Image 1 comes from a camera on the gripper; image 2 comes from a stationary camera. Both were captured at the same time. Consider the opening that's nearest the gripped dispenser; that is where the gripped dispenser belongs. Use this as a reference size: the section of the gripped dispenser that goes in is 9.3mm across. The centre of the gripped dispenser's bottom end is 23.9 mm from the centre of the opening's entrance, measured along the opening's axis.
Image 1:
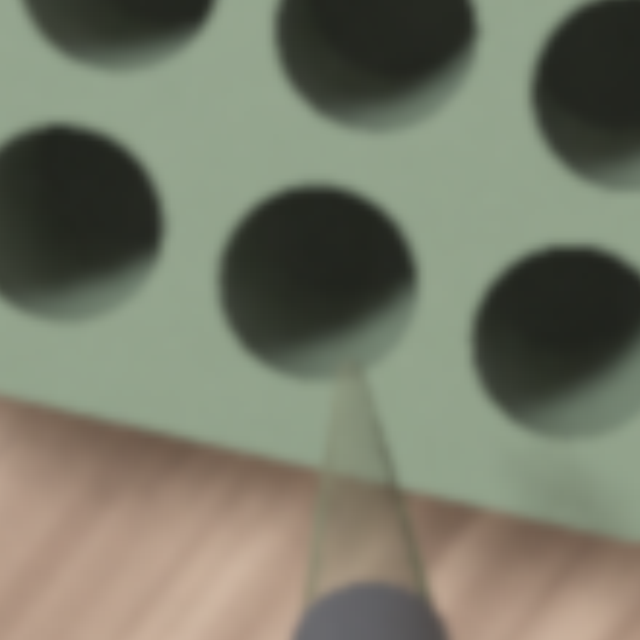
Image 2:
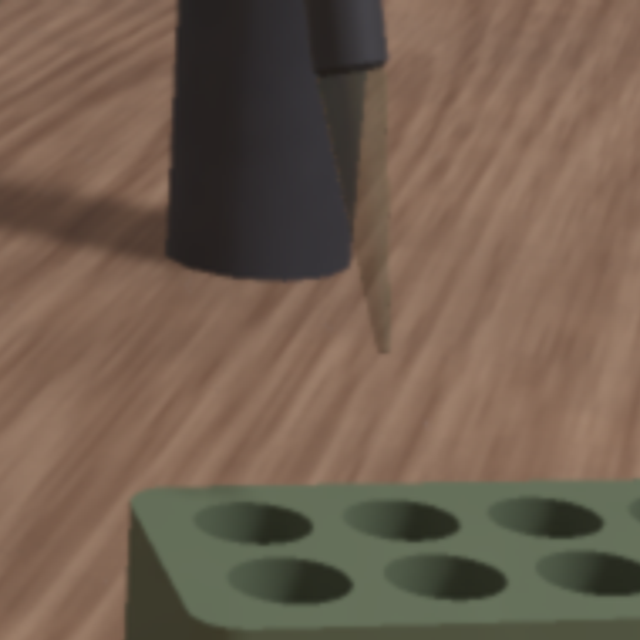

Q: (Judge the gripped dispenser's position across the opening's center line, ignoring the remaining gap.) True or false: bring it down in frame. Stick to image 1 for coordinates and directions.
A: False

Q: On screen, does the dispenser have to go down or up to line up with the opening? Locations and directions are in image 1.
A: Up

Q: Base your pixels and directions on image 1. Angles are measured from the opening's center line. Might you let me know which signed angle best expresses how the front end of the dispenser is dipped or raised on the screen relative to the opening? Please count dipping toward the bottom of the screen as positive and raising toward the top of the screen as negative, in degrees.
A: -15°

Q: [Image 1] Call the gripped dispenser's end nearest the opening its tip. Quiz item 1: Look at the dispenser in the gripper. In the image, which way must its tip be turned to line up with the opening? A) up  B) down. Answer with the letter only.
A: B

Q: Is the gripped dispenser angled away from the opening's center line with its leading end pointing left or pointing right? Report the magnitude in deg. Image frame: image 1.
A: Left, 5°

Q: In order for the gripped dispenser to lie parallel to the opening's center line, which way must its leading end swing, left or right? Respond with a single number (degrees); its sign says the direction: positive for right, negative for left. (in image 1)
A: 5
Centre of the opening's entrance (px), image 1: (317, 283)
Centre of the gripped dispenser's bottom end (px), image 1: (350, 370)
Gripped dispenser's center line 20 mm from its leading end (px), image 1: (360, 506)
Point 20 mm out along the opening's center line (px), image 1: (297, 334)
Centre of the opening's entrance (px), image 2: (401, 520)
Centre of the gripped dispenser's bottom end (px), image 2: (384, 352)
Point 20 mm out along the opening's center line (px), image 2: (415, 382)
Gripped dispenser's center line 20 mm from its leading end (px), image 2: (366, 202)
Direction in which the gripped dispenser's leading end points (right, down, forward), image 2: [0.14, 0.94, 0.30]
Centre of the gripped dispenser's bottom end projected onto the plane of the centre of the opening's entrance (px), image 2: (368, 518)
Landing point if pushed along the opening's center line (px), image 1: (369, 305)
